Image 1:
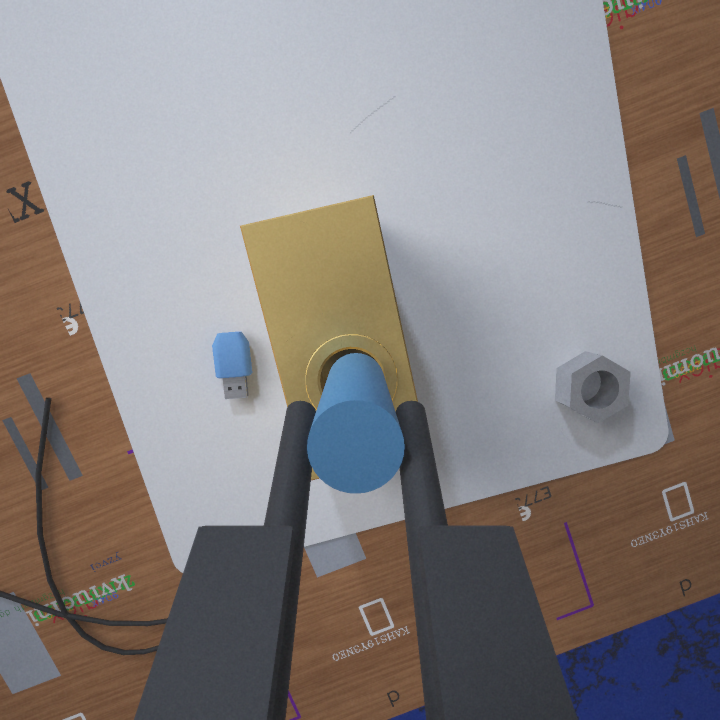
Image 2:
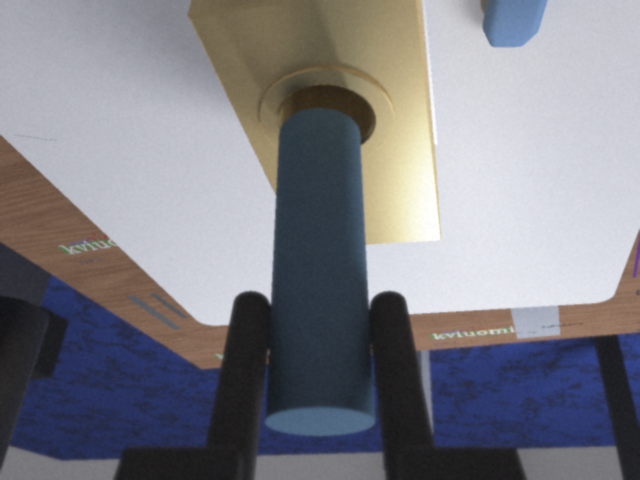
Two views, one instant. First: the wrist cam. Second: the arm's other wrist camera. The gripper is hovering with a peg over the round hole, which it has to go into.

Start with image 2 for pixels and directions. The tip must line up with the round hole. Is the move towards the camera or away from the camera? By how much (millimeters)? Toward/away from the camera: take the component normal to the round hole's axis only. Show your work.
Tip at (319, 137), round hole at (326, 122)
Gap along the axis ≈ 5.2 mm
Pushed straight in, it lands at (320, 123)
Its miss has a component of 2.1 px away from the camera
Scale that way ≈ 2.45 px/mm
Offset = 2.1 / 2.45 = 0.9 mm
Answer: 0.9 mm towards

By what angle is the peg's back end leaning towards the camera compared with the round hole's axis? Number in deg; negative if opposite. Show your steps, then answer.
Tip at (319, 137)
50 mm back along its center line: (319, 297)
If it were straight, that would be at (308, 297)
The difference has a component of 0.4 px towards the camera
At about 1.86 px/mm, that's 0.4 / 1.86 = 0.2 mm
Its back end leans asin(0.2 / 50) = 0° that way
Answer: 0

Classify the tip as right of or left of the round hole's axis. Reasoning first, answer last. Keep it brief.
Tip at (319, 137), round hole at (326, 122)
Gap along the axis ≈ 5.2 mm
Pushed straight in, it lands at (320, 123)
Its miss has a component of 5.6 px left
Scale that way ≈ 3.5 px/mm
Offset = 5.6 / 3.5 = 1.6 mm
Answer: left

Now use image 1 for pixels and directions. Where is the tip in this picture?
(356, 381)

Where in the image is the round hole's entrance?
(351, 380)

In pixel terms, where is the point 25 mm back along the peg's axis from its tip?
(356, 395)

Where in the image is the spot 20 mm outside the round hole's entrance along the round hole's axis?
(353, 391)

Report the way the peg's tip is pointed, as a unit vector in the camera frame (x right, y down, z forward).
[0.00, -0.15, 0.99]

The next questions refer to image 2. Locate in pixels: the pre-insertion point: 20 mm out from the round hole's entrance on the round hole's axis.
(322, 177)

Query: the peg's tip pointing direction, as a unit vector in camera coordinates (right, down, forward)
[0.00, -0.85, 0.53]

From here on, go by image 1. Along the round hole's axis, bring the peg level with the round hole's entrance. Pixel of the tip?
(355, 378)

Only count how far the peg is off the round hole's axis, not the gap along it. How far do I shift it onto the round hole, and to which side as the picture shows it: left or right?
1.6 mm to the left

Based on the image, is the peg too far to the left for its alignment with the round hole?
No
